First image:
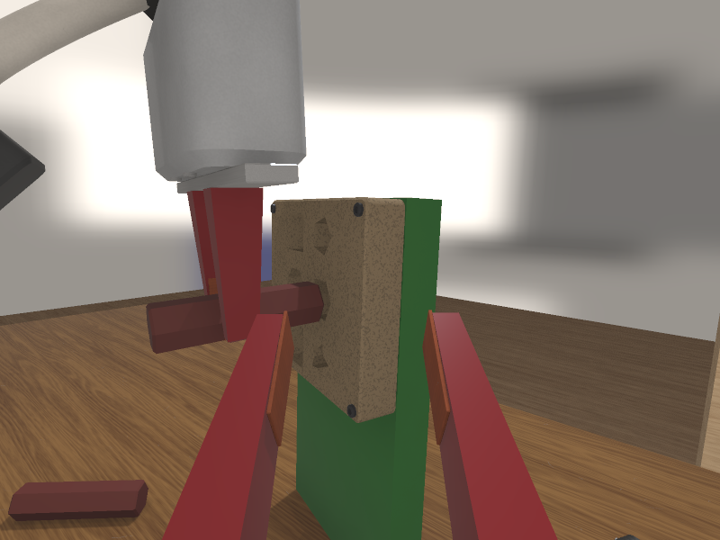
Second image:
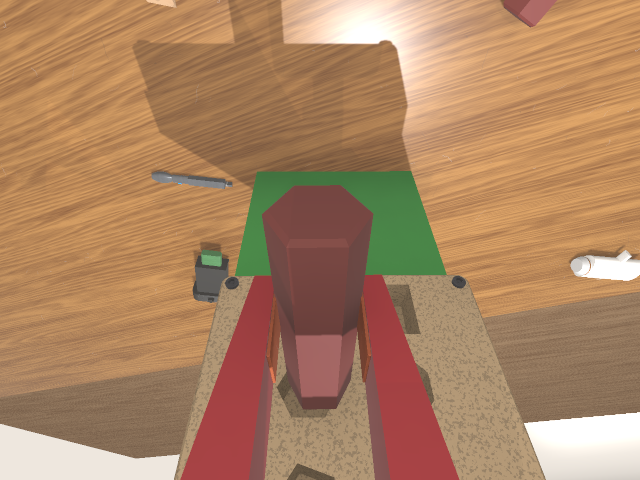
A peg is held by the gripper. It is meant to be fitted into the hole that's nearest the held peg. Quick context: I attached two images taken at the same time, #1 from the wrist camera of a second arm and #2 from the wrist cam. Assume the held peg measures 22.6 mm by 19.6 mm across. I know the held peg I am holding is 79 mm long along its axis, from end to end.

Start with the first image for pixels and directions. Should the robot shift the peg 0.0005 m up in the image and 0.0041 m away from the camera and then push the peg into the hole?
Not yet. That move goes the wrong way. Tilt the peg's tail end 4° up in the image, pivoting on its tip. Shift the peg 0.0005 m up in the image and 0.0041 m towards the camera. Then guide it straight in.
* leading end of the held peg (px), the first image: (315, 300)
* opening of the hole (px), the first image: (320, 299)
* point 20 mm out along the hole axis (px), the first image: (284, 302)
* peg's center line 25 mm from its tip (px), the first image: (270, 308)
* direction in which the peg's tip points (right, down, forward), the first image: [0.84, -0.11, 0.53]
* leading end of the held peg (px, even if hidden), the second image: (319, 381)
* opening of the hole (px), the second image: (308, 387)
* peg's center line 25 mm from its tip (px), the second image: (319, 346)
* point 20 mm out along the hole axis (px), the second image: (307, 364)
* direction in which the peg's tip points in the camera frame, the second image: [0.00, 0.73, 0.68]
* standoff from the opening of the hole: 0.0009 m
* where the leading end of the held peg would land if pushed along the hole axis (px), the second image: (319, 382)
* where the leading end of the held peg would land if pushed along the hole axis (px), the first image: (317, 300)
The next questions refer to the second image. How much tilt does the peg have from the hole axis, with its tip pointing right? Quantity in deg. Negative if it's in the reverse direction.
0
